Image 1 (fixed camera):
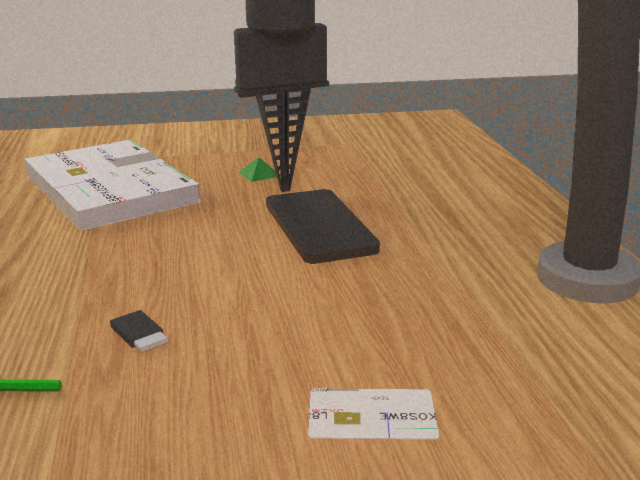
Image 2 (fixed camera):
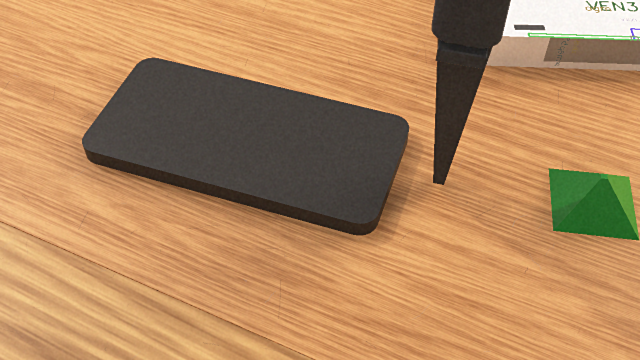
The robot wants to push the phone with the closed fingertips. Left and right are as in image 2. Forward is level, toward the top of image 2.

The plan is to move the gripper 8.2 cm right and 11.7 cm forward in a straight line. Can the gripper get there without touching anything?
No
